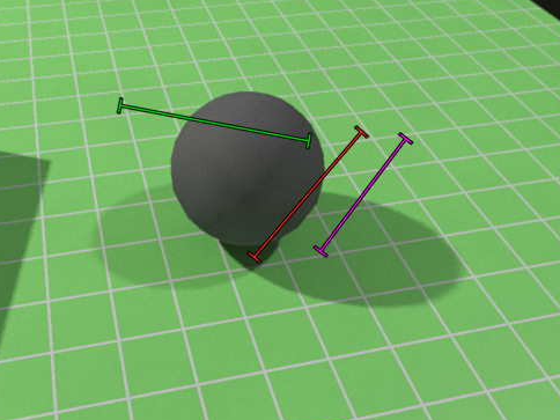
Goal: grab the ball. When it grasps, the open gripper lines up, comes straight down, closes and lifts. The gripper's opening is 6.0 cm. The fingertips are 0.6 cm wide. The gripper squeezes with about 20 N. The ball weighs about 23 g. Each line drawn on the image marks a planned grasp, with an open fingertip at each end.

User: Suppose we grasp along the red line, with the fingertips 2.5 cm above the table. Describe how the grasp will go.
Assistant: A finger catches its edge, and pushes it aside.
